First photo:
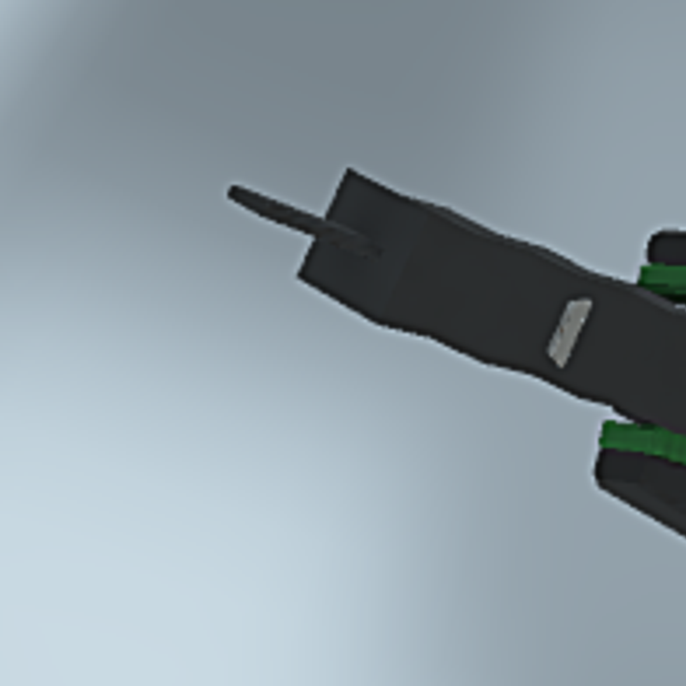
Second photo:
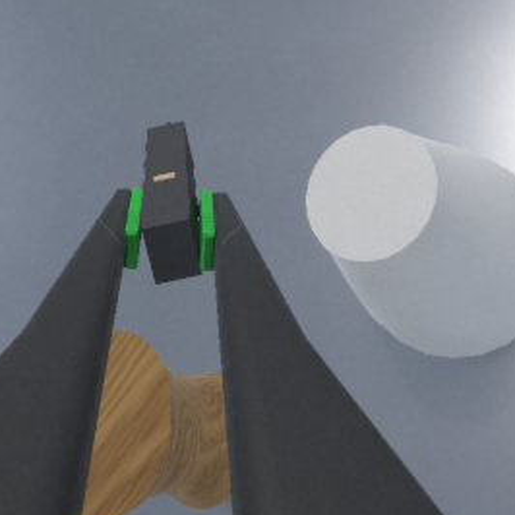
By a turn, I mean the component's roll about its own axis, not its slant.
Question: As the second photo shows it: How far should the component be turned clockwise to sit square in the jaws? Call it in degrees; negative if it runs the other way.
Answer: 15
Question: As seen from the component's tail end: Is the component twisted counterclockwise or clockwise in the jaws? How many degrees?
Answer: 15 degrees counterclockwise
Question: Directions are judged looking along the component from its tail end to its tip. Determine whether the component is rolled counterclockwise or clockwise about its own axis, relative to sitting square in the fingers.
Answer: counterclockwise
